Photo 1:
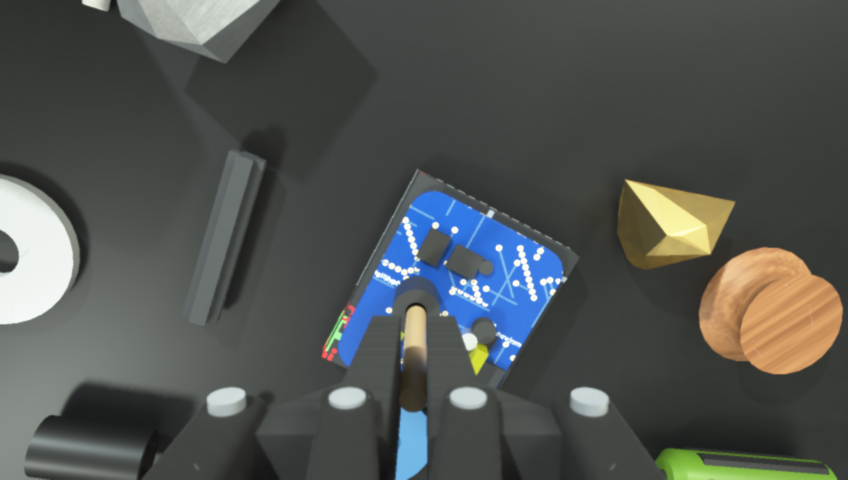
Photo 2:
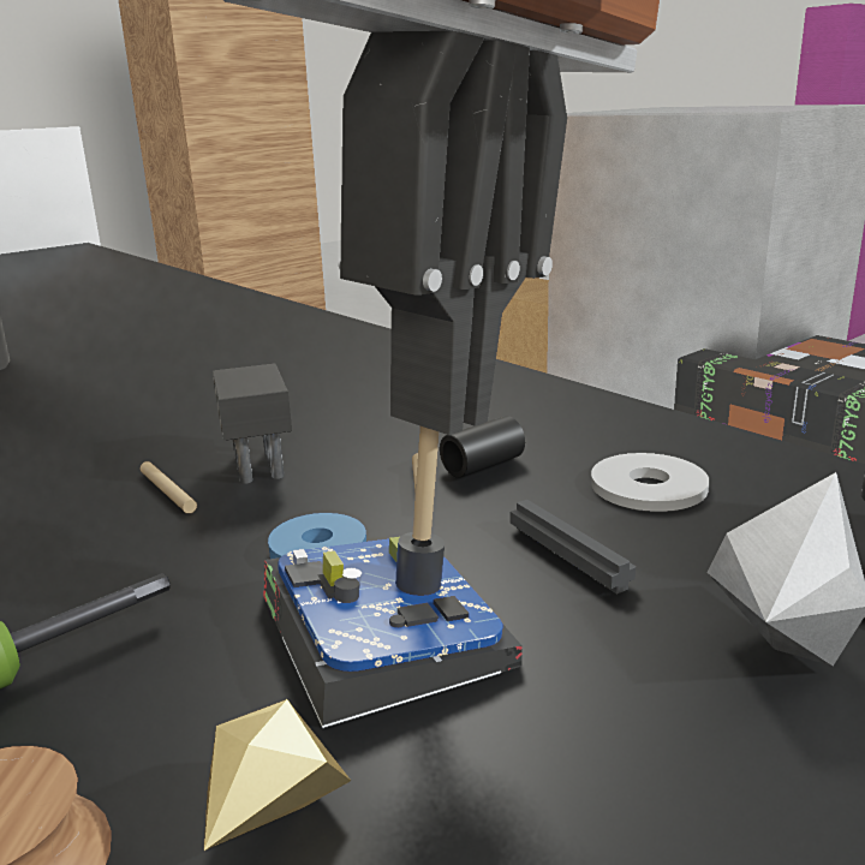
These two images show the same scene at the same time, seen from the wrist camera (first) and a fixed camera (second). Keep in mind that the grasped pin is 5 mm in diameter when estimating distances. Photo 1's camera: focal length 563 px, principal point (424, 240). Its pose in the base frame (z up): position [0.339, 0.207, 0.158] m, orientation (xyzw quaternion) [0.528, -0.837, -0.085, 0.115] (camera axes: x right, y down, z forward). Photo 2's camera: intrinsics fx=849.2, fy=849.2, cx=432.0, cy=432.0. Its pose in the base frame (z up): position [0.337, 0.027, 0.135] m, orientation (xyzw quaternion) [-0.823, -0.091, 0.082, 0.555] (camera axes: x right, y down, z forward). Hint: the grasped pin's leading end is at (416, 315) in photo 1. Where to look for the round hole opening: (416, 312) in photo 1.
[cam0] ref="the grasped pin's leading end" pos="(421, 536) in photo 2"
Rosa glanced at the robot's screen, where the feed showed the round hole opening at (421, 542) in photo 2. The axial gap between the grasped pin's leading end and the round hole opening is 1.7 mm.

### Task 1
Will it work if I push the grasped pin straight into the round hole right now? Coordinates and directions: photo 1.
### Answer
Yes. It's lined up and straight, so slide it straight in.

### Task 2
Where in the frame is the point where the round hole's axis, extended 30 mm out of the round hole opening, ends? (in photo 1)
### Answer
(414, 362)

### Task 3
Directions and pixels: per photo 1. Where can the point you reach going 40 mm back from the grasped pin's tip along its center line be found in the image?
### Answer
(413, 389)

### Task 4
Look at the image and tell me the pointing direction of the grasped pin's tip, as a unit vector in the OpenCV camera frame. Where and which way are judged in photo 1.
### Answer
[0.00, -0.21, 0.98]

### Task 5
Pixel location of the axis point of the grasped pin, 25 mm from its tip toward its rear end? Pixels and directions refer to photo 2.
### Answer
(428, 448)

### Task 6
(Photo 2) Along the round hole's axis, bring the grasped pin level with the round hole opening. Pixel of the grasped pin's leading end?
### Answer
(421, 542)

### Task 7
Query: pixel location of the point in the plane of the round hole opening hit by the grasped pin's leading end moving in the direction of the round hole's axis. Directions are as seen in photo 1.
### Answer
(416, 313)

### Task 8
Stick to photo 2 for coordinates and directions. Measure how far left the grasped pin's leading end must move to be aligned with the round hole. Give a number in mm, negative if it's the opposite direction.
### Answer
0
